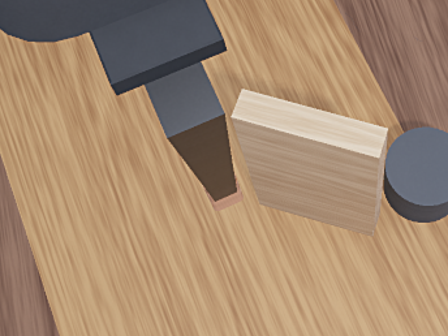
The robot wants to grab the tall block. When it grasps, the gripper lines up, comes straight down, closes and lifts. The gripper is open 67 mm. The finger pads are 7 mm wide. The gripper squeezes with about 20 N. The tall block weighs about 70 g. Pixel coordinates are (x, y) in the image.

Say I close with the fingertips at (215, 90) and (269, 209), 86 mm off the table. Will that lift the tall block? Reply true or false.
false
